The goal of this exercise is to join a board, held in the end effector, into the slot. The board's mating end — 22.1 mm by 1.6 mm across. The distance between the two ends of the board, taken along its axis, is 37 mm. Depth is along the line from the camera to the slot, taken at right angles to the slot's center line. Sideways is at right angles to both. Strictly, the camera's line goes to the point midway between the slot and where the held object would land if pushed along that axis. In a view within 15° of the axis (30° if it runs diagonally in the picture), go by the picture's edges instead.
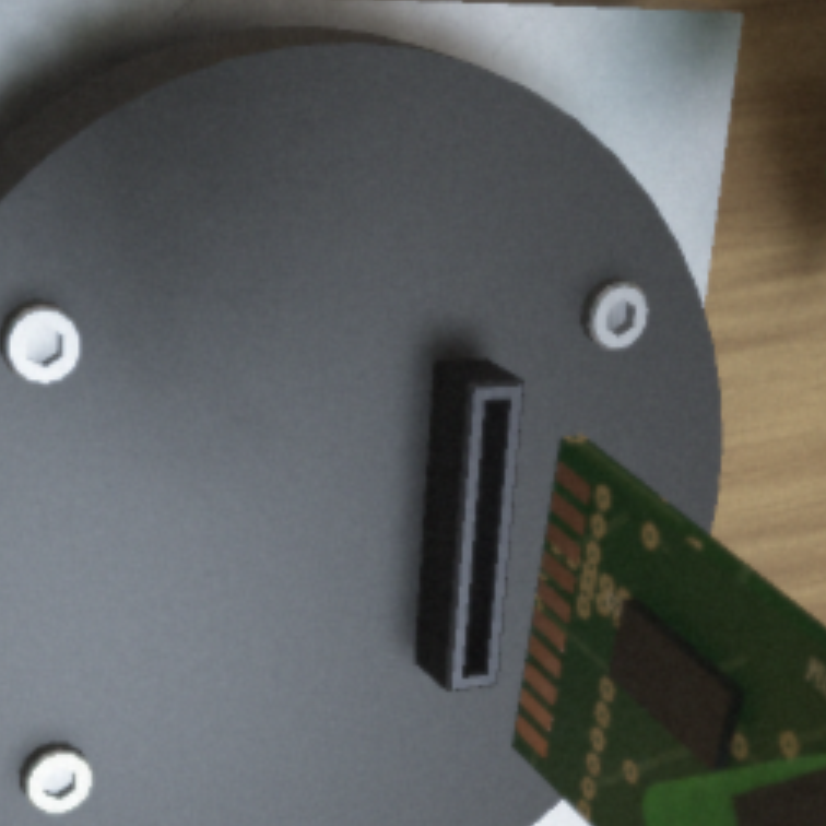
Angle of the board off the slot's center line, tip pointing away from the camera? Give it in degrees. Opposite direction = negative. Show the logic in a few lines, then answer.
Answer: If it were straight, the board would be seen about 38° from end-on
It's seen about 45° from end-on
Its tail end leans 45 - 38 = 7° further from the camera, so its tip points nearer to the camera
Answer: -7
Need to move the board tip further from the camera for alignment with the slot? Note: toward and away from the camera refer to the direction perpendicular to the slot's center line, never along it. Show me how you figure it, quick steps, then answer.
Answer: Tip at [543, 596], slot at [485, 542]
Gap along the axis ≈ 26.7 mm
Pushed straight in, it lands at [366, 463]
Its miss has a component of 143.3 px nearer to the camera
Scale that way ≈ 11.17 px/mm
Offset = 143.3 / 11.17 = 12.8 mm
Answer: Yes
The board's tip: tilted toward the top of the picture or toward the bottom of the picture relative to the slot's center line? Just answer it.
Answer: Up
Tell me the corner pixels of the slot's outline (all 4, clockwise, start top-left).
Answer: [484, 399], [511, 397], [487, 674], [461, 678]
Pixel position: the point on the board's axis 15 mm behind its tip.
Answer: [679, 721]
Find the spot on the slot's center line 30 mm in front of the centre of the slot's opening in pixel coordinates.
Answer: [698, 699]
